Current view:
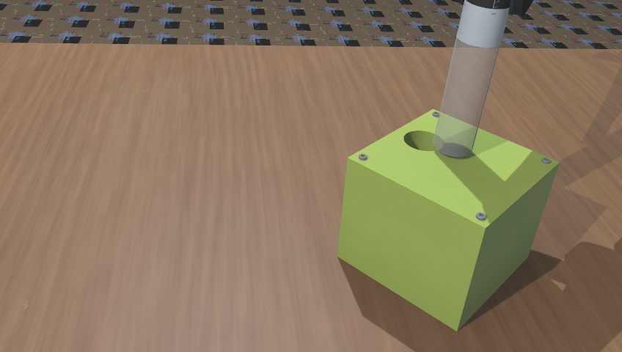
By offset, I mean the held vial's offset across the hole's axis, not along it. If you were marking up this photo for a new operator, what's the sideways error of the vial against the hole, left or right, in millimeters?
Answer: Right, 15.4 mm
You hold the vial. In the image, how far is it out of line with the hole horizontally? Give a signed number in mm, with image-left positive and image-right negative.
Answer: -15.4 mm
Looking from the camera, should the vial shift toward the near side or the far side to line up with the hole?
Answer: Far side
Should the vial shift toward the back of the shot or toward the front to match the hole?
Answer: Toward the back
